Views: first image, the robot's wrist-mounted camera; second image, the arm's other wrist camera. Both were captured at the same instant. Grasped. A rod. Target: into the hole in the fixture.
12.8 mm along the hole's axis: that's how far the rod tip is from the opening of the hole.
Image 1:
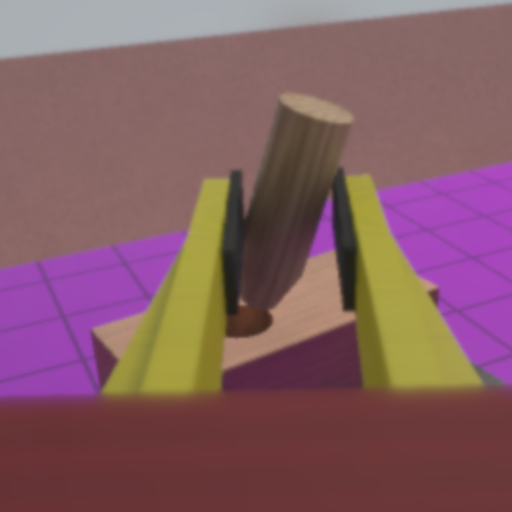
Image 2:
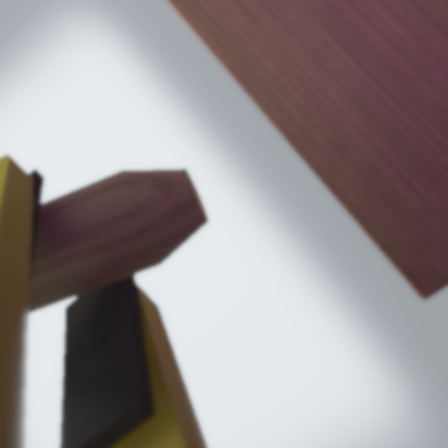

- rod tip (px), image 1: [258, 299]
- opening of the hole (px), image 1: [240, 320]
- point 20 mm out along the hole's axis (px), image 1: [235, 235]
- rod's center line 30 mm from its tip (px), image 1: [303, 153]
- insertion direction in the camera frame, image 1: [0.02, 0.88, 0.47]
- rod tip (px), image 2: [197, 194]
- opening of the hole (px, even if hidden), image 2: [278, 121]
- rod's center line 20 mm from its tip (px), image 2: [58, 249]
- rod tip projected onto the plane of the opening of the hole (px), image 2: [278, 132]
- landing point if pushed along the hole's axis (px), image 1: [260, 356]
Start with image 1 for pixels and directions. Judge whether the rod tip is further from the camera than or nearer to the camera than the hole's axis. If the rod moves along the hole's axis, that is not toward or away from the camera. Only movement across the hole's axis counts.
nearer
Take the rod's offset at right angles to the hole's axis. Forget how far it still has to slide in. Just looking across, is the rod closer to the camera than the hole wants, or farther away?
closer
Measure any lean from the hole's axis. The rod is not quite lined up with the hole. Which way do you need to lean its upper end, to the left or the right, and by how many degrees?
To the left, 17°
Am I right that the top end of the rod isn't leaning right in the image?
No
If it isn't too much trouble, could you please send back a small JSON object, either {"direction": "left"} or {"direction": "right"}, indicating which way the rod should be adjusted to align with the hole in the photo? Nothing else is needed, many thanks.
{"direction": "left"}
